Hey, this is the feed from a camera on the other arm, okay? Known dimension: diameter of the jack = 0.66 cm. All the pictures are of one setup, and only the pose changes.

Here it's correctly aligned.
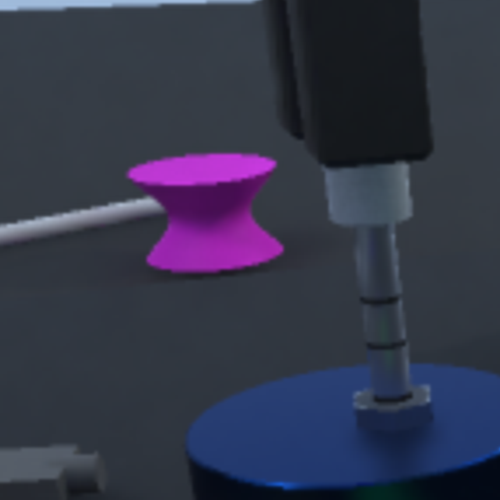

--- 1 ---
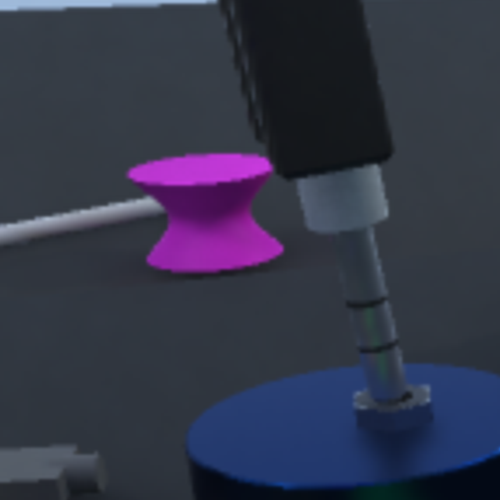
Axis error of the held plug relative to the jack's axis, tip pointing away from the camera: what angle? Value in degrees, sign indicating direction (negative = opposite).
1

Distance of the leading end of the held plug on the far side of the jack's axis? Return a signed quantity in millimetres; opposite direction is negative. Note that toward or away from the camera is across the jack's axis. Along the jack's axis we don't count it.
-2.4

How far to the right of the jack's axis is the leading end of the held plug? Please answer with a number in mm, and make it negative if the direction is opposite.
-0.4
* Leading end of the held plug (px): x=390, y=397
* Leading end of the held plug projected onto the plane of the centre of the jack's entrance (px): x=390, y=402

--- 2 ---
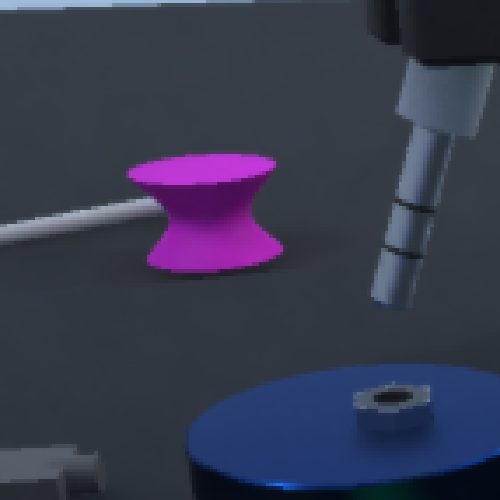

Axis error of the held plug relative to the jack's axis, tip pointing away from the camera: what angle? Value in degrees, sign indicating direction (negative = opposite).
-2

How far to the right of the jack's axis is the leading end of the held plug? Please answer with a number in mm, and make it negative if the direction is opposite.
1.1
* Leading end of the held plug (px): x=389, y=305
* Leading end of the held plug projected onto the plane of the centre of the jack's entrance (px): x=399, y=397

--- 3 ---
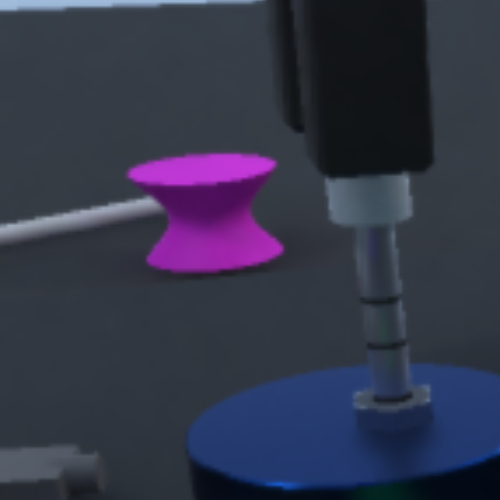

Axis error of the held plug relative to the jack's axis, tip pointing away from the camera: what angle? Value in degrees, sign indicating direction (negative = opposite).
0

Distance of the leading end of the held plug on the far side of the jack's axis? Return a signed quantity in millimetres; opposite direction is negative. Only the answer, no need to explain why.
0.0

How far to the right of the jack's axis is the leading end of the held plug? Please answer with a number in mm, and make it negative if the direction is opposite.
0.0
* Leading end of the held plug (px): x=392, y=396
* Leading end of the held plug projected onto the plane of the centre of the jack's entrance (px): x=392, y=397

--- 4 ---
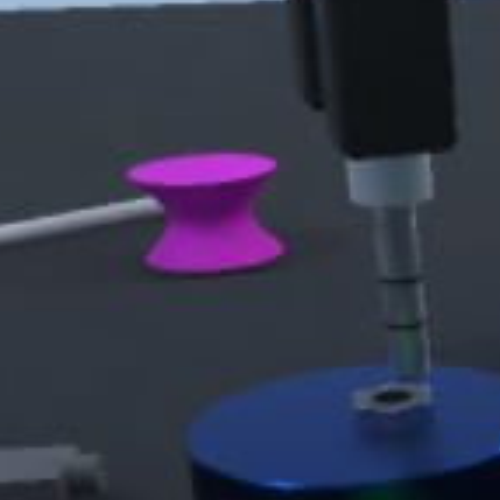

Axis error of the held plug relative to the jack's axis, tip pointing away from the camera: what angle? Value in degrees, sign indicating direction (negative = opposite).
3

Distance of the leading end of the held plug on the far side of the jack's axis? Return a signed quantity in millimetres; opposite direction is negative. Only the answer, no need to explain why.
-1.7

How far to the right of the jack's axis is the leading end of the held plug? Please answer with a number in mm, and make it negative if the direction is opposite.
3.3
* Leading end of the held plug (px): x=411, y=376
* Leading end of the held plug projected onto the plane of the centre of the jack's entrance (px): x=413, y=398

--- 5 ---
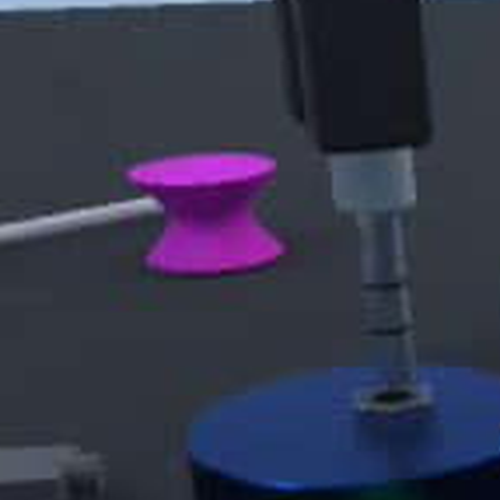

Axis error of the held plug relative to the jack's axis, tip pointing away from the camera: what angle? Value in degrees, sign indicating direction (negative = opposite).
0

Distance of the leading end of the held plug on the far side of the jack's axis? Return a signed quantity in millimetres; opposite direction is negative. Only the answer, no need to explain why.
3.6

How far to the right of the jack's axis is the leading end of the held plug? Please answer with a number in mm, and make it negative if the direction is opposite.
0.9
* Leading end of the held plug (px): x=396, y=381
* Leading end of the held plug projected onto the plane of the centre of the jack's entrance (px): x=397, y=389

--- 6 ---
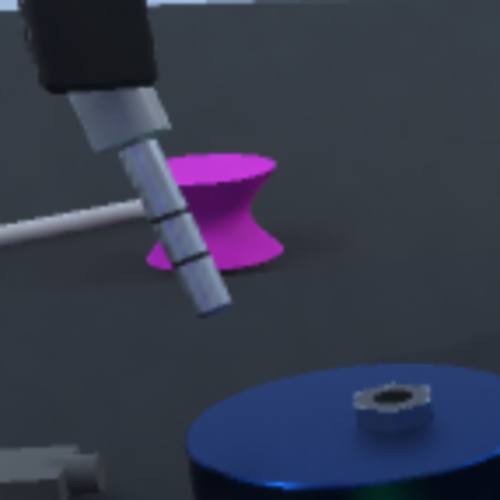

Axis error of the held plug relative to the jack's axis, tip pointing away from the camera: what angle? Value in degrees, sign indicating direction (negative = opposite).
-15

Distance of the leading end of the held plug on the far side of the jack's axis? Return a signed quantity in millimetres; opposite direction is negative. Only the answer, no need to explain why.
18.5

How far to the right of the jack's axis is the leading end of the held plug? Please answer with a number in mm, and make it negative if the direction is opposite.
-26.0
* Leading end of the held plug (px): x=216, y=313
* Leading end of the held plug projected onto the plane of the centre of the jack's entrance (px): x=226, y=378

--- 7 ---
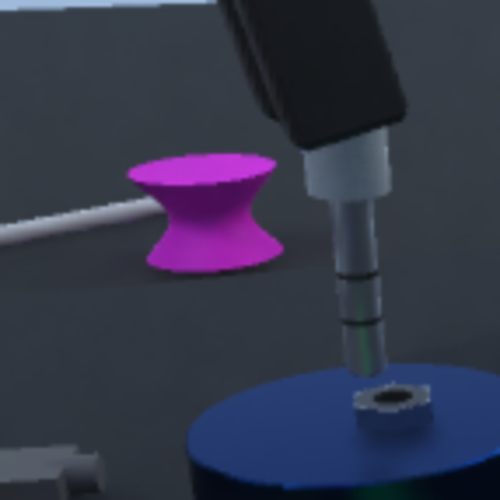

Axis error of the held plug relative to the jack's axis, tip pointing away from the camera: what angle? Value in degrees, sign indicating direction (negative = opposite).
2

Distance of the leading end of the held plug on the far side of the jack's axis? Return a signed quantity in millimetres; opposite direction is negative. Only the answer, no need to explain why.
-1.9

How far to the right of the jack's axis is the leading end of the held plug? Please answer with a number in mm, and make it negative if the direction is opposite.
-3.6
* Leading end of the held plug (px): x=366, y=373
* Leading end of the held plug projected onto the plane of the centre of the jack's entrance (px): x=370, y=403
